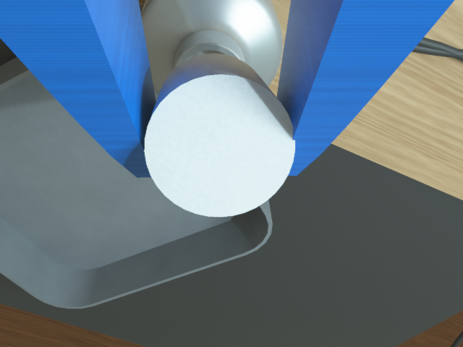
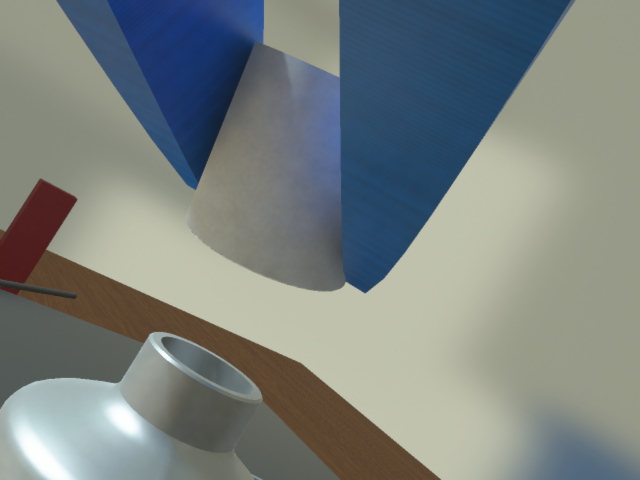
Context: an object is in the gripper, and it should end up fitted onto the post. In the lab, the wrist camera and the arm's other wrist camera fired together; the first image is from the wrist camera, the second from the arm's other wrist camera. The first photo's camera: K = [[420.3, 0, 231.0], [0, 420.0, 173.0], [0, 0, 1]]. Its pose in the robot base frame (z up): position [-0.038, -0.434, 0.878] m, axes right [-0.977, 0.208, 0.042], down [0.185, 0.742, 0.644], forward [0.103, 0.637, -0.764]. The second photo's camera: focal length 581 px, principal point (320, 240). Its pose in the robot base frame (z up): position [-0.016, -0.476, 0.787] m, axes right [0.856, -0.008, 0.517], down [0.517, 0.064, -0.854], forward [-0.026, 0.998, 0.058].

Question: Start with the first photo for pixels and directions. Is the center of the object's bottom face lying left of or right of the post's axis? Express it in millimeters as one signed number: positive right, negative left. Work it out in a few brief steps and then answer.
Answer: Leading end at (214, 111), post at (209, 78)
Gap along the axis ≈ 21.6 mm
Pushed straight on, it lands at (213, 71)
Its miss has a component of 3.7 px right
Scale that way ≈ 3.4 px/mm
Offset = 3.7 / 3.4 = 1.1 mm
Answer: +1.1
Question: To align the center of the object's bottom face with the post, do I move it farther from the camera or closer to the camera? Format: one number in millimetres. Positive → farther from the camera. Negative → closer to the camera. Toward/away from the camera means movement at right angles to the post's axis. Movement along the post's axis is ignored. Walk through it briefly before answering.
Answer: The first photo: leading end at (214, 111), post at (209, 78)
The second photo: leading end at (266, 249), post at (208, 364)
Let g be the gap along the axis, d the offset away from the first photo's camera, and s the offset to the right in the first photo
s ≈ 1.1 mm
In the first photo it looks 8.0 mm out along the axis: 0.46 g + 0.89 d - 0.01 s = 8.0
In the second photo it looks 20.7 mm out along the axis: 0.98 g + 0.21 d + 0.07 s = 20.7
Solving: g = 21.5 mm, d = -2.1 mm
Answer: +2.1
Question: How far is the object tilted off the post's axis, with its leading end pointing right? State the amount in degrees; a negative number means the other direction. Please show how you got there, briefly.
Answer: Leading end at (214, 111)
20 mm back along its center line: (218, 135)
If it were straight, that would be at (215, 159)
The difference has a component of 3.3 px right
At about 4.69 px/mm, that's 3.3 / 4.69 = 0.7 mm
Its tail end leans asin(0.7 / 20) = 2° that way, so its leading end points left
Answer: -2
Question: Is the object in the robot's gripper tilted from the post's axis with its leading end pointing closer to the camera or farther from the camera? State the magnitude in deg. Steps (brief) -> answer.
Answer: If it were straight, the object would be seen about 32° from end-on
It's seen about 15° from end-on
Its tail end leans 32 - 15 = 17° closer to the camera, so its leading end points farther from the camera
Answer: 17° farther
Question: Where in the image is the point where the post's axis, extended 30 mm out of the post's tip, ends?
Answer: (210, 137)
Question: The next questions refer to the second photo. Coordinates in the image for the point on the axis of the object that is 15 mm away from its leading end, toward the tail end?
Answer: (302, 167)
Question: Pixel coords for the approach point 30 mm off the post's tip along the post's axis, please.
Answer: (301, 212)
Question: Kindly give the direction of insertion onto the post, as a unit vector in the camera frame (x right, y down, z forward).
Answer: [-0.52, 0.85, -0.06]
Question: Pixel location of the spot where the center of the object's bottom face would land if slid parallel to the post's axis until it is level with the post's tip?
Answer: (198, 361)
